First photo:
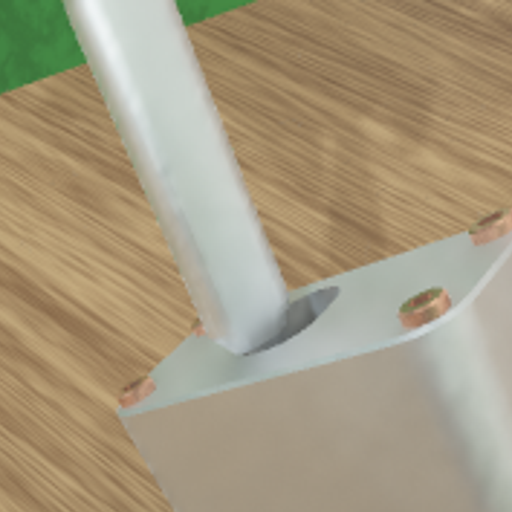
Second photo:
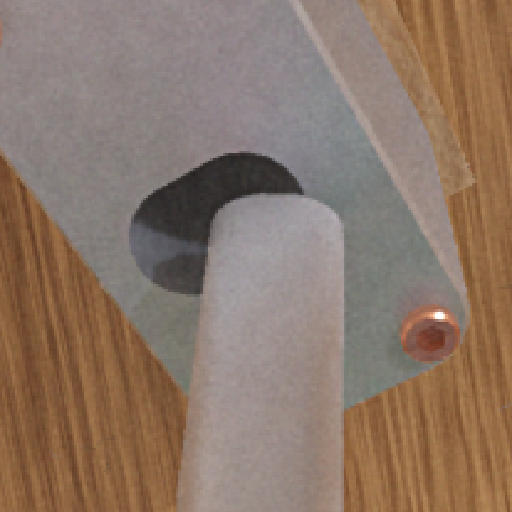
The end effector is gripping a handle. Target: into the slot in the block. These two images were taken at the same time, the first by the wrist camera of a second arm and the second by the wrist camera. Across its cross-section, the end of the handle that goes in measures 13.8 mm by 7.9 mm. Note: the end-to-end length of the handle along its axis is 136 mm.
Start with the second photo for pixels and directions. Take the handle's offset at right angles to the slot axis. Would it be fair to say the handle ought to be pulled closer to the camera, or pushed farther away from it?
pushed

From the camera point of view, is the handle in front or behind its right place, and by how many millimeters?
In front, 1.3 mm

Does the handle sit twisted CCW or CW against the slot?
It sits twisted 31° CW.

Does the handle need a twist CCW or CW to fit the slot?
It needs a 31° twist CCW.

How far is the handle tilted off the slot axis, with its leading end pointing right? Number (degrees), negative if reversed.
4
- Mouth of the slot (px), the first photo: [289, 320]
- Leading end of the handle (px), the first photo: [259, 341]
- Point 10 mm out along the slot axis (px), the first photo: [261, 259]
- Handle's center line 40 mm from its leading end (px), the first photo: [143, 62]
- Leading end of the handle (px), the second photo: [278, 214]
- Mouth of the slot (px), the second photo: [217, 226]
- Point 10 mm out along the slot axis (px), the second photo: [217, 276]
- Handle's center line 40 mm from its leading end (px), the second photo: [263, 444]
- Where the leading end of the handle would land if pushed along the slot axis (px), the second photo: [277, 212]
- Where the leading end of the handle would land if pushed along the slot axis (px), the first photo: [260, 343]
